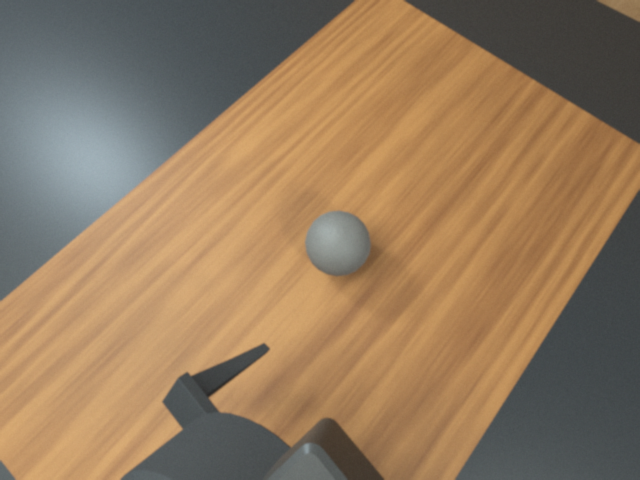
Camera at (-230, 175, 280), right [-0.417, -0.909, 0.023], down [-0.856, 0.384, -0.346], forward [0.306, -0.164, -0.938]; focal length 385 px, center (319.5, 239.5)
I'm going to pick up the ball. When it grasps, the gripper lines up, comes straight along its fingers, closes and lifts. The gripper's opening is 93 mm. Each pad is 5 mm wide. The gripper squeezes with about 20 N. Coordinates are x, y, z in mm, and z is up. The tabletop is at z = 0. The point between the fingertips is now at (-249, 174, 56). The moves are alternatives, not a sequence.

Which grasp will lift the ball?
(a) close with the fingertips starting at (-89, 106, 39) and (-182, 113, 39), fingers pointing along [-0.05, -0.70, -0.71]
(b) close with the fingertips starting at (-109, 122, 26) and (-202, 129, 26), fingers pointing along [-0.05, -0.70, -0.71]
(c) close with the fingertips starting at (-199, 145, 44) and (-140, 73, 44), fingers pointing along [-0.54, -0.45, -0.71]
(b)
